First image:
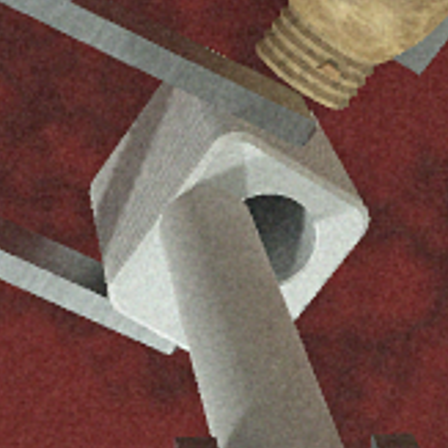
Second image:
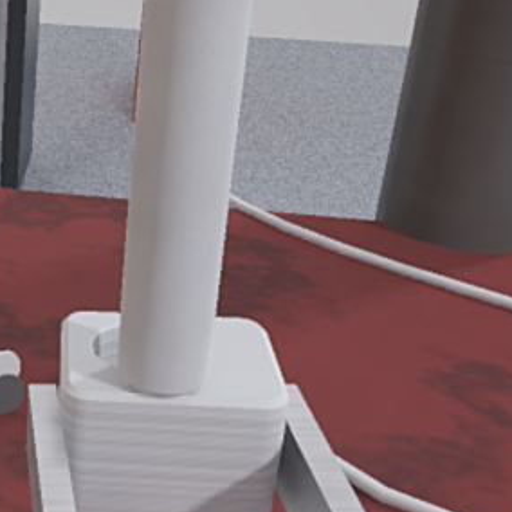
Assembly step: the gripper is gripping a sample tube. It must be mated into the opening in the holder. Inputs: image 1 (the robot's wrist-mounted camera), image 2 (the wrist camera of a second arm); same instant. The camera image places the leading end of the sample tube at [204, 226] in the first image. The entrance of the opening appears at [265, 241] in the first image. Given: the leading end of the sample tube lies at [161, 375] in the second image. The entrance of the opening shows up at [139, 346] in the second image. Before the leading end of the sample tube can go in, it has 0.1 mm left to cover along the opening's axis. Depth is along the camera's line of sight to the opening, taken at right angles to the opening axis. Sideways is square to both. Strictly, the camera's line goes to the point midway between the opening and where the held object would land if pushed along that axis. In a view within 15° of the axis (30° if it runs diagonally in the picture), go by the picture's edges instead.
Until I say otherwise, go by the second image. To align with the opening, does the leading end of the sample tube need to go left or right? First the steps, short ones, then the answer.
Tip at [161, 375], opening at [139, 346]
Gap along the axis ≈ 0.1 mm
Pushed straight in, it lands at [161, 376]
Its miss has a component of 24.6 px right
Scale that way ≈ 6.71 px/mm
Offset = 24.6 / 6.71 = 3.7 mm
Answer: Left

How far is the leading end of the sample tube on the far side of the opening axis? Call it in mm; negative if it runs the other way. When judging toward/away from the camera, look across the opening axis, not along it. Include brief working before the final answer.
The second image: tip at [161, 375], opening at [139, 346]
The first image: tip at [204, 226], opening at [265, 241]
Let g be the gap along the axis, d the offset away from the second image's camera, and s the offset to the right in the second image
s ≈ 3.7 mm
In the second image it looks -4.0 mm out along the axis: 0.87 g + 0.49 d - 0.01 s = -4.0
In the first image it looks -5.1 mm out along the axis: 0.46 g + 0.79 d + 0.41 s = -5.1
Solving: g = 0.2 mm, d = -8.5 mm
Answer: -8.5

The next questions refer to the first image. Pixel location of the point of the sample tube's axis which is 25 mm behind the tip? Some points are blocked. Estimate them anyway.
[231, 308]

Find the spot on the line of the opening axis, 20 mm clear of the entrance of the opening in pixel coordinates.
[291, 306]

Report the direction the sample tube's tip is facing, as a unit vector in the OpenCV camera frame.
[-0.01, -0.43, 0.90]

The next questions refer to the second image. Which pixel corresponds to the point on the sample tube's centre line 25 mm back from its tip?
[176, 219]

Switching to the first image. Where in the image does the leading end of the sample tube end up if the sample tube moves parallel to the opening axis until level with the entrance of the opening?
[204, 226]
